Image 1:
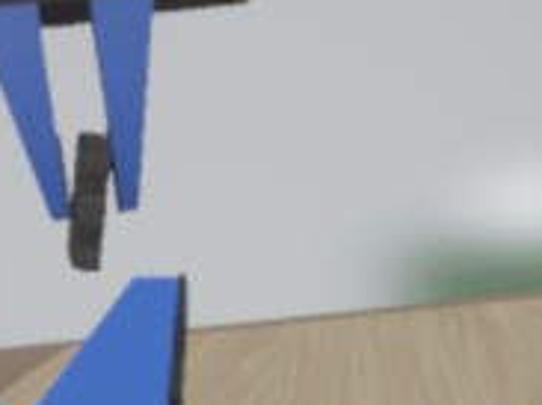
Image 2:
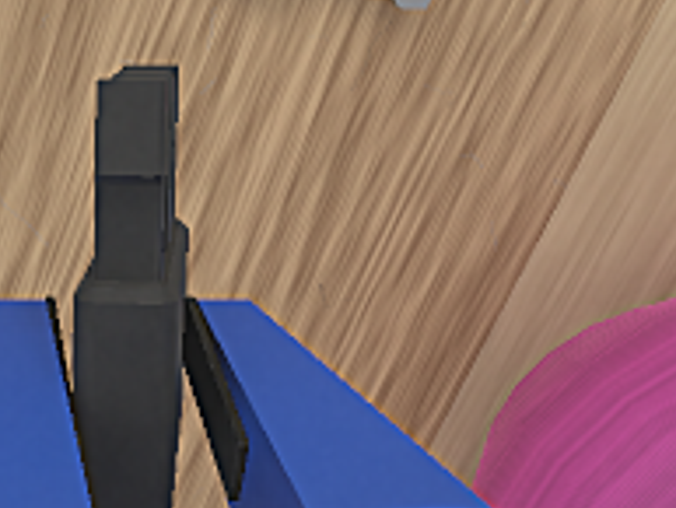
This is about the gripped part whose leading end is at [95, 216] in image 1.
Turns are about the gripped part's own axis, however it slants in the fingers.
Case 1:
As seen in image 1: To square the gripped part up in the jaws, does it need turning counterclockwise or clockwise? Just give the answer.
Counterclockwise
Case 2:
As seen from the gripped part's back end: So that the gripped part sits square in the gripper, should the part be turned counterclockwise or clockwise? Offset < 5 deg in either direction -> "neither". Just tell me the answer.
Clockwise
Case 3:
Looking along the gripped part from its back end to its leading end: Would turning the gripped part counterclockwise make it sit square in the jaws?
No
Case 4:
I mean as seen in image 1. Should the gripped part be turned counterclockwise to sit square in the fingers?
Yes
